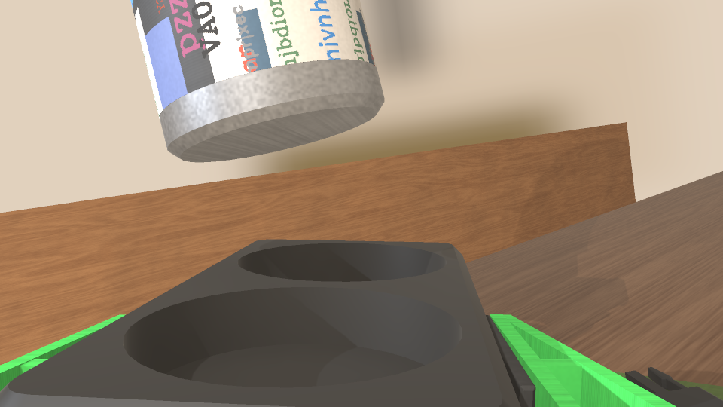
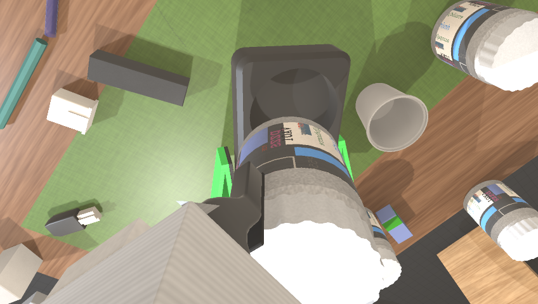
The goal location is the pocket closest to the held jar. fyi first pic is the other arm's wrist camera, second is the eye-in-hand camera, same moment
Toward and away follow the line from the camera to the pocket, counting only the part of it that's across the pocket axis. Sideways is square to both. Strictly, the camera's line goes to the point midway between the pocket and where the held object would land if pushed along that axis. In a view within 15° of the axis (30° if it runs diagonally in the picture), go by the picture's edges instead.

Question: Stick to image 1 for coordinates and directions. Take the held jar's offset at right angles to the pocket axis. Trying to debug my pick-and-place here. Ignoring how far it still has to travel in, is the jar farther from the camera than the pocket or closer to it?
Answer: Closer
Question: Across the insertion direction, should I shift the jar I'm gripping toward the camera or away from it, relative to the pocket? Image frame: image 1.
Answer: I should shift it away from the camera.
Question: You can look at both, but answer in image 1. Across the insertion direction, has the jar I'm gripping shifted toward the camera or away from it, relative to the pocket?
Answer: It has shifted toward the camera.
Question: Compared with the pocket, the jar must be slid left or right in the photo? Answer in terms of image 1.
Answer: Right
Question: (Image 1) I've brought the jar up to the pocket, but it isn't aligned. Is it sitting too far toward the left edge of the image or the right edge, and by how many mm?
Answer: The left edge, 13.2 mm
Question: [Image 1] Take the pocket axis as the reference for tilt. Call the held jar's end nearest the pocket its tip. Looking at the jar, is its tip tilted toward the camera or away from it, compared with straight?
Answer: toward
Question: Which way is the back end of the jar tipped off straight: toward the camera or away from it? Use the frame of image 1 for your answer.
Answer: The back end is tipped away from the camera.
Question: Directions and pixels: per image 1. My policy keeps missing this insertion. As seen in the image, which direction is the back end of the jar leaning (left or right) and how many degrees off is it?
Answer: Left, 14 degrees
